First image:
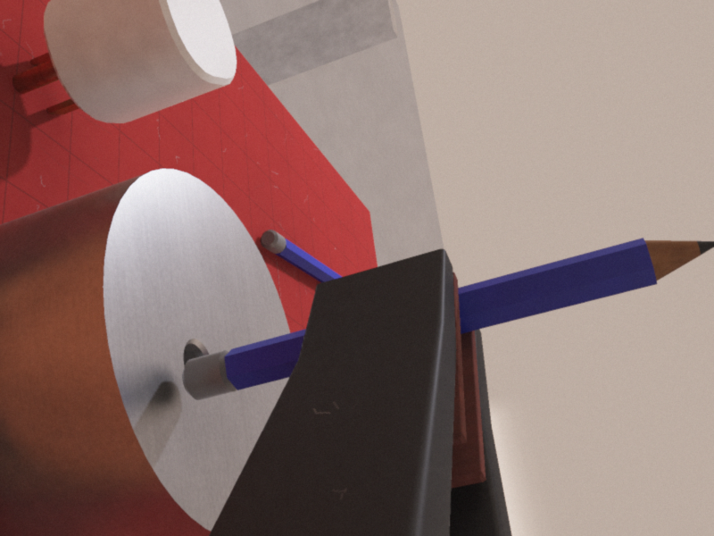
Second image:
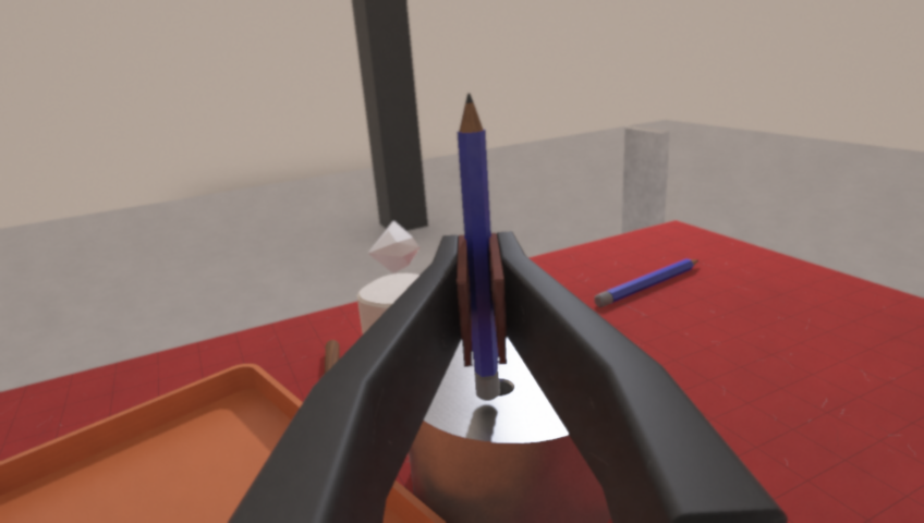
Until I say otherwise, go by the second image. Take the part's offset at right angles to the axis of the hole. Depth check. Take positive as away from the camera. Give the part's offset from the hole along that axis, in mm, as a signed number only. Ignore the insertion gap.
-8
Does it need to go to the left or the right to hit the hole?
right
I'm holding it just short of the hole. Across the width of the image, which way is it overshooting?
To the left.
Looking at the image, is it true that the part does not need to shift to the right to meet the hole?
No
